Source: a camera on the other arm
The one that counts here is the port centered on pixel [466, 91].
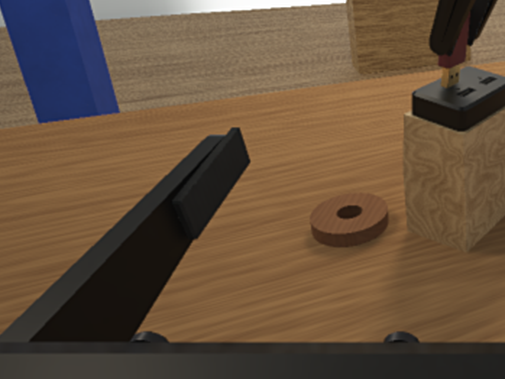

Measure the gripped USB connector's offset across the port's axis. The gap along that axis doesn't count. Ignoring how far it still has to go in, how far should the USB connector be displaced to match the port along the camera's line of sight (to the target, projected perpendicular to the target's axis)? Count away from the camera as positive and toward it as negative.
-5.9 mm

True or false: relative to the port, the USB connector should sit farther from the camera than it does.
False

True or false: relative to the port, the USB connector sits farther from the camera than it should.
True

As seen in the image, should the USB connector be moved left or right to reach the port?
Right

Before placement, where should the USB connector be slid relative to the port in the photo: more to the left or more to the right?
It should be slid more to the right.
